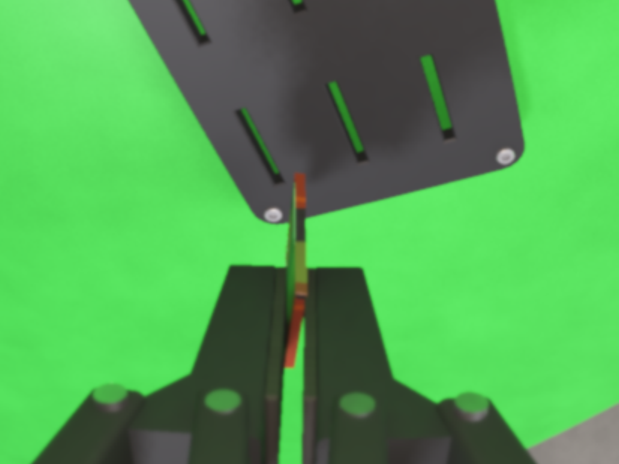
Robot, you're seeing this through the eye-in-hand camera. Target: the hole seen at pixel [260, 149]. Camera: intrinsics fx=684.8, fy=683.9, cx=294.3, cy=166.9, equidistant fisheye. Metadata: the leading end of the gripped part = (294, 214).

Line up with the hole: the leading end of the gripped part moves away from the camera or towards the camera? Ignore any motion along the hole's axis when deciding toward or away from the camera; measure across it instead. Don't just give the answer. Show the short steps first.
Leading end at (294, 214), hole at (260, 149)
Gap along the axis ≈ 18.6 mm
Pushed straight in, it lands at (296, 157)
Its miss has a component of 6.0 px away from the camera
Scale that way ≈ 3.19 px/mm
Offset = 6.0 / 3.19 = 1.9 mm
=> towards
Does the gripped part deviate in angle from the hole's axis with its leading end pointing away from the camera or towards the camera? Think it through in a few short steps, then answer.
Leading end at (294, 214)
30 mm back along its center line: (294, 325)
If it were straight, that would be at (290, 328)
The difference has a component of 3.0 px towards the camera
At about 2.99 px/mm, that's 3.0 / 2.99 = 1.0 mm
Its tail end leans asin(1.0 / 30) = 2° that way, so its leading end points away from the camera
=> away
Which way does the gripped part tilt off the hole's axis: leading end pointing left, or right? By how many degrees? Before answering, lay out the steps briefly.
Leading end at (294, 214)
30 mm back along its center line: (294, 325)
If it were straight, that would be at (290, 328)
The difference has a component of 3.9 px right
At about 5.33 px/mm, that's 3.9 / 5.33 = 0.7 mm
Its tail end leans asin(0.7 / 30) = 1° that way, so its leading end points left
=> 1° left
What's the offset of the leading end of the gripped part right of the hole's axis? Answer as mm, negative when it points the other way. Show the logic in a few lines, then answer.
Leading end at (294, 214), hole at (260, 149)
Gap along the axis ≈ 18.6 mm
Pushed straight in, it lands at (296, 157)
Its miss has a component of 36.5 px right
Scale that way ≈ 4.23 px/mm
Offset = 36.5 / 4.23 = 8.6 mm
=> 8.6
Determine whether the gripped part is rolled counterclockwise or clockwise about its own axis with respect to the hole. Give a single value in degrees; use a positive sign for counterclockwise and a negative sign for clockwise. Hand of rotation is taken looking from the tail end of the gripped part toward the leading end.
-26
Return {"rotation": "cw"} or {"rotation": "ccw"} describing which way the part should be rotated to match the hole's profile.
{"rotation": "ccw"}
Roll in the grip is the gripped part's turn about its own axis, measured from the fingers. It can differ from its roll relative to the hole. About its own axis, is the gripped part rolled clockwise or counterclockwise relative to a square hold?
clockwise
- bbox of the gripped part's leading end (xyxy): [285, 172, 305, 251]
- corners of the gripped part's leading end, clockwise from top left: (294, 172), (305, 173), (294, 251), (285, 251)
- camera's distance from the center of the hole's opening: 16.1 cm
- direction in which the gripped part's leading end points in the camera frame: [0.00, -0.65, 0.76]
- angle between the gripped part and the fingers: 22°
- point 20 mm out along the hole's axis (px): (254, 210)
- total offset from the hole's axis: 8.8 mm
